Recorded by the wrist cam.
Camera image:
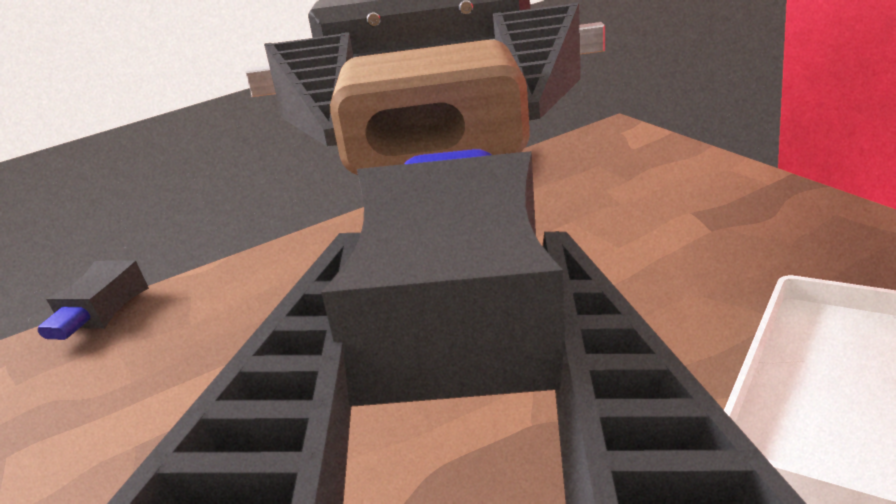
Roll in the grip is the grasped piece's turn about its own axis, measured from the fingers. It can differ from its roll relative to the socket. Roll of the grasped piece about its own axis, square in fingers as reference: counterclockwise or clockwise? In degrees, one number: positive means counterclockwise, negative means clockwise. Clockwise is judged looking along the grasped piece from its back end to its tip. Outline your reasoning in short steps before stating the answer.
Across its tip, its midline runs from [403, 175] to [495, 166]
Square in the fingers, that would run from [403, 171] to [496, 170]
So it's rolled about 6° counterclockwise
Final answer: 6

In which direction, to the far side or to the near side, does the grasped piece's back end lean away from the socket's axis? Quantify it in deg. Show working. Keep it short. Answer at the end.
If it were straight, the grasped piece would be seen about 23° from end-on
It's seen about 24° from end-on
Its back end leans 24 - 23 = 1° to the far side, so its tip points to the near side
Final answer: 1° to the far side

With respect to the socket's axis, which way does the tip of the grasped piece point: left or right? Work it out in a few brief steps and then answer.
Tip at [449, 171]
50 mm back along its center line: [449, 284]
If it were straight, that would be at [465, 279]
The difference has a component of 15.9 px left
At about 5.6 px/mm, that's 15.9 / 5.6 = 2.8 mm
Its back end leans asin(2.8 / 50) = 3° that way, so its tip points right
Final answer: Right

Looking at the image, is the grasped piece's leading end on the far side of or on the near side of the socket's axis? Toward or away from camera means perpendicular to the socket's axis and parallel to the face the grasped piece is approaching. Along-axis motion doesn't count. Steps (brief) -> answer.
Tip at [449, 171], socket at [415, 129]
Gap along the axis ≈ 22.4 mm
Pushed straight in, it lands at [445, 139]
Its miss has a component of 11.7 px to the far side
Scale that way ≈ 3.57 px/mm
Offset = 11.7 / 3.57 = 3.3 mm
Final answer: Far side

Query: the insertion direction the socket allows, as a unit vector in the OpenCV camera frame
[-0.05, -0.49, 0.87]

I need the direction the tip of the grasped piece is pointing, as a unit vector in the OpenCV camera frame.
[0.00, -0.51, 0.86]

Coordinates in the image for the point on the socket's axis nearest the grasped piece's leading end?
[416, 161]
